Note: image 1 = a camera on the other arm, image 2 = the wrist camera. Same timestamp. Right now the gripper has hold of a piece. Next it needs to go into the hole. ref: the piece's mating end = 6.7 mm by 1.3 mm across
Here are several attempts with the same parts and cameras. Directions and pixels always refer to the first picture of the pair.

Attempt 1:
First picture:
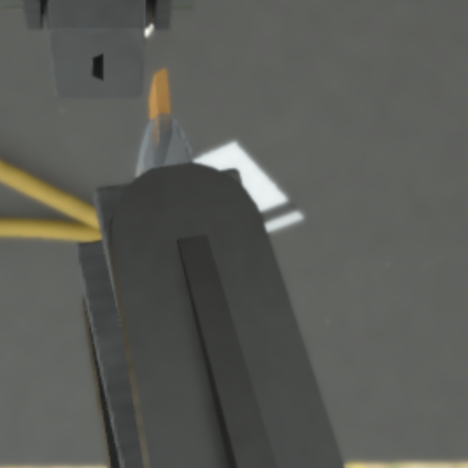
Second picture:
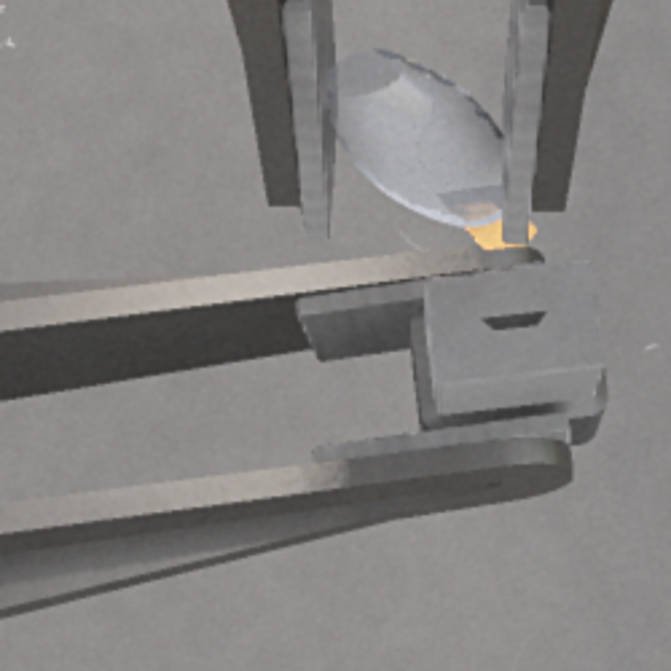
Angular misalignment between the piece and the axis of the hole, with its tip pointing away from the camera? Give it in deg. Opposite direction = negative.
+21
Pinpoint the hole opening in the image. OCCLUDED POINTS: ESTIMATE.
[97, 67]

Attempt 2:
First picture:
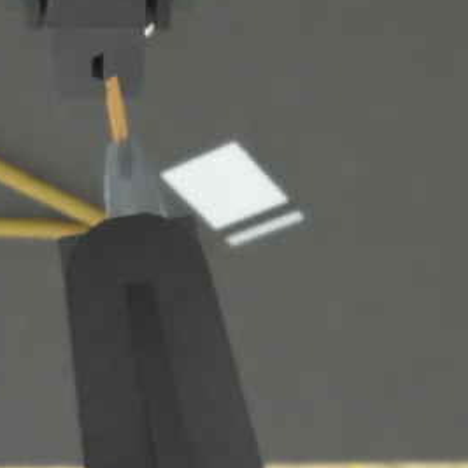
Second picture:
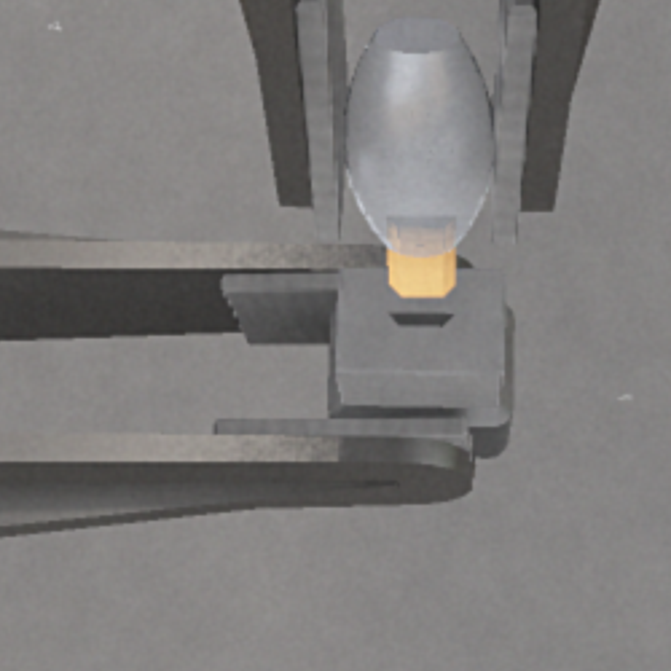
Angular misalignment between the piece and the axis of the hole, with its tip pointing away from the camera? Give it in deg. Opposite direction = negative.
+1
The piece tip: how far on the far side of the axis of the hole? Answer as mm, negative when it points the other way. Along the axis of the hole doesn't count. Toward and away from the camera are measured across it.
+0.1
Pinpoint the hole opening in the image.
[97, 67]

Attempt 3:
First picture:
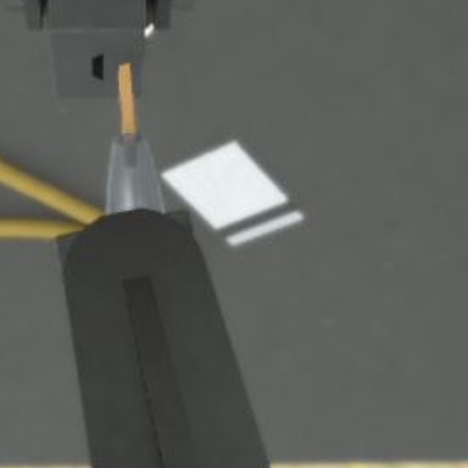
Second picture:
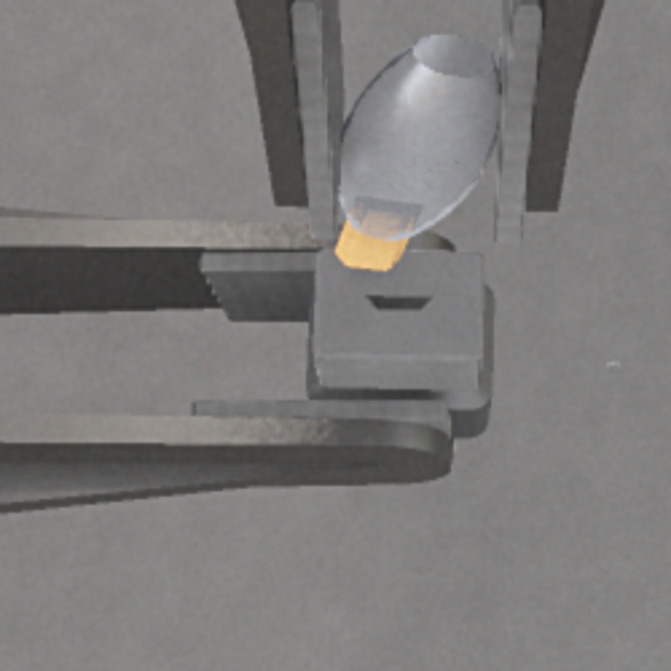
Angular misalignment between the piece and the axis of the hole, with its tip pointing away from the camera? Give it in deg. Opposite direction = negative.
-13
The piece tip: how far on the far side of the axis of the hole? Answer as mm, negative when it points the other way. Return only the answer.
-3.4
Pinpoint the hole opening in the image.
[97, 67]

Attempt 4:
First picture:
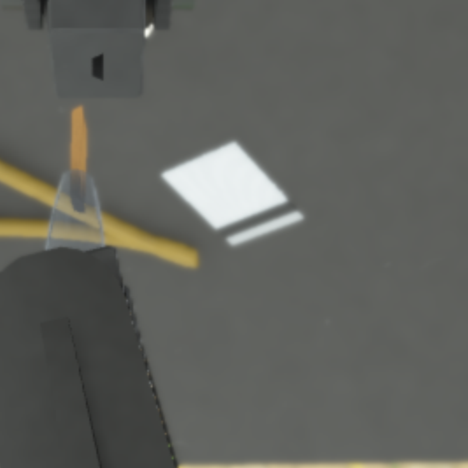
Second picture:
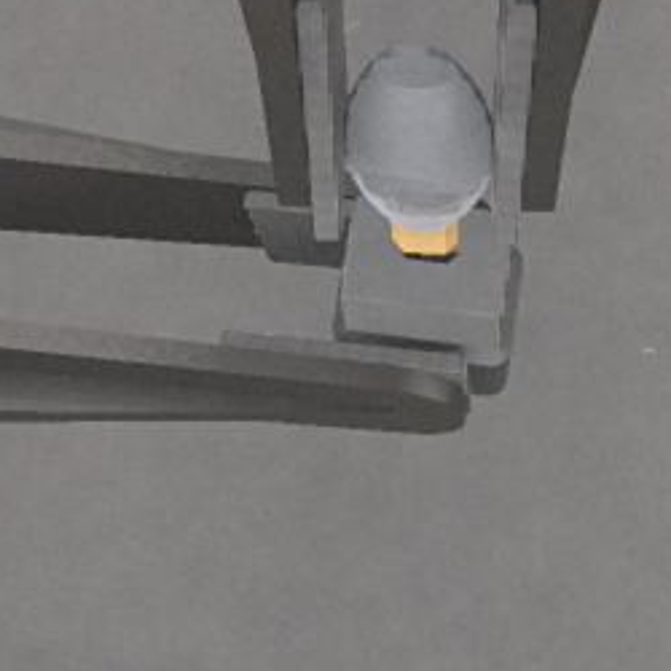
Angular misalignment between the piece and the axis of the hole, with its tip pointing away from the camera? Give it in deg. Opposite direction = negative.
+1
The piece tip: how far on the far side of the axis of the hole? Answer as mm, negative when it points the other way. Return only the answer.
+0.1
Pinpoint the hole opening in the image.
[97, 67]

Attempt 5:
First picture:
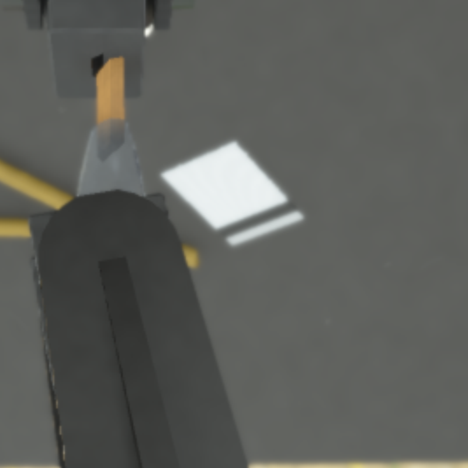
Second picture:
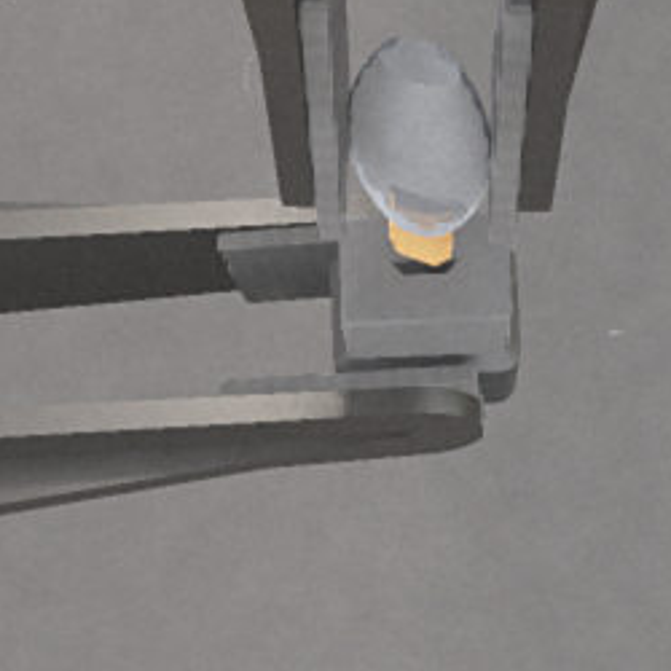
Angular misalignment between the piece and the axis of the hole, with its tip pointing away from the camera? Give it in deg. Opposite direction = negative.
0
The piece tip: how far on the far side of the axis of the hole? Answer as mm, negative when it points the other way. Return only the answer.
-0.7
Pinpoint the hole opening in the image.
[97, 67]

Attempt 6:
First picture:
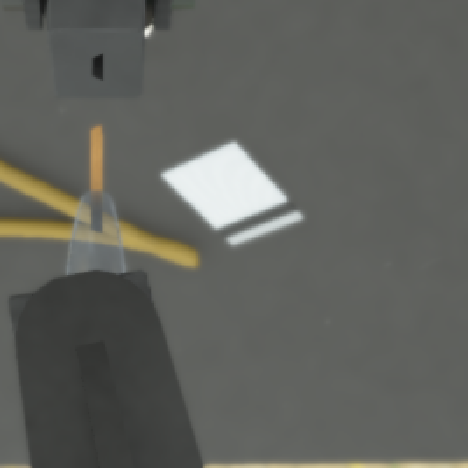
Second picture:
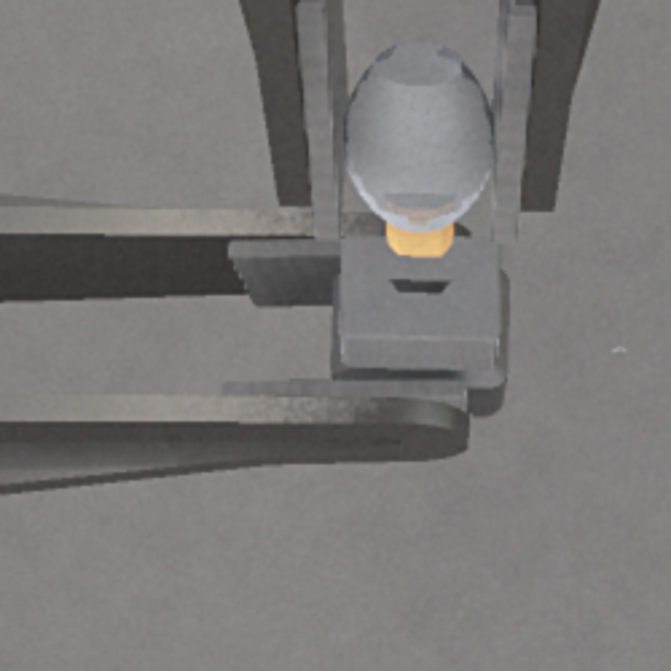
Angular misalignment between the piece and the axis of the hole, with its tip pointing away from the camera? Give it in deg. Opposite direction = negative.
0
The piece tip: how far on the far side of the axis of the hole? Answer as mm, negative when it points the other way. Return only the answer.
0.0
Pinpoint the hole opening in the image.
[97, 67]
